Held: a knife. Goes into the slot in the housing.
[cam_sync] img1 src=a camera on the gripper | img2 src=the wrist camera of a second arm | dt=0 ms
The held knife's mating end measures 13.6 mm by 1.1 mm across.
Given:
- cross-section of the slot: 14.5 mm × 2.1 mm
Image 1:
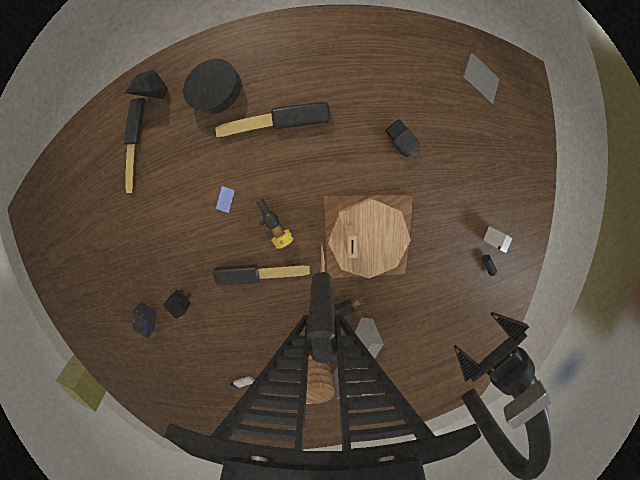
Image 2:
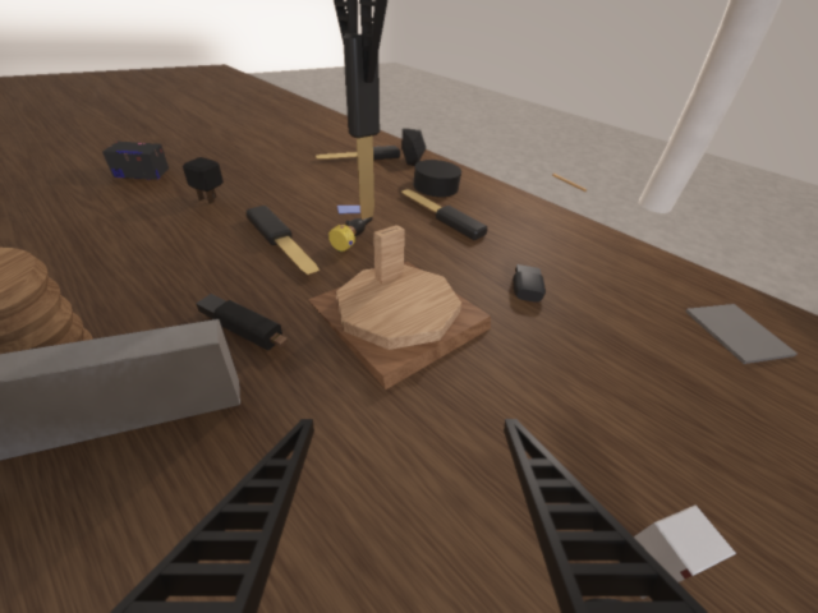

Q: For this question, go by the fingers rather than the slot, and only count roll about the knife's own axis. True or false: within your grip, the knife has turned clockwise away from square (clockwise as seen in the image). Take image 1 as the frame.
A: False
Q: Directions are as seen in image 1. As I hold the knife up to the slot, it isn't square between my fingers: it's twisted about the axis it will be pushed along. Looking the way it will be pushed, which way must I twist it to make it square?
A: Clockwise
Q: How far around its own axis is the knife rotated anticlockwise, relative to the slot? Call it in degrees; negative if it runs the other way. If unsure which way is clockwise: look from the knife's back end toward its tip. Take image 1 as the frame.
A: 5
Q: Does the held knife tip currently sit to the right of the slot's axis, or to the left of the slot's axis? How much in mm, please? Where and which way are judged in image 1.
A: Left, 27.4 mm
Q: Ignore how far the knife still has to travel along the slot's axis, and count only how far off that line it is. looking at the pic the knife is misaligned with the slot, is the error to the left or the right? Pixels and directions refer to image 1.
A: to the left
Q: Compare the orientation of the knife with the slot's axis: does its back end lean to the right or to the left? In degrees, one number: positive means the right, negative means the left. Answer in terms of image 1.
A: 0
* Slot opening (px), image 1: (352, 247)
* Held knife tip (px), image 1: (322, 249)
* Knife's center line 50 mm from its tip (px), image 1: (322, 277)
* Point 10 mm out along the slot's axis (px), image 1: (353, 251)
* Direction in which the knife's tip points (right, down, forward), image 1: [0.00, -0.40, 0.92]
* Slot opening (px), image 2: (389, 230)
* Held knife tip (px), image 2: (367, 217)
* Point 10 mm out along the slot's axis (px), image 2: (389, 218)
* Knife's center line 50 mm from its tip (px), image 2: (365, 152)
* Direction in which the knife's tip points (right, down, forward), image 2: [-0.03, 0.80, 0.60]
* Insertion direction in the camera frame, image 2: [-0.03, 0.80, 0.60]
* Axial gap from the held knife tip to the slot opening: 0.8 mm
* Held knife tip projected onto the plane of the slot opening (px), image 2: (367, 218)
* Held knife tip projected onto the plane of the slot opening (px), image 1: (322, 249)
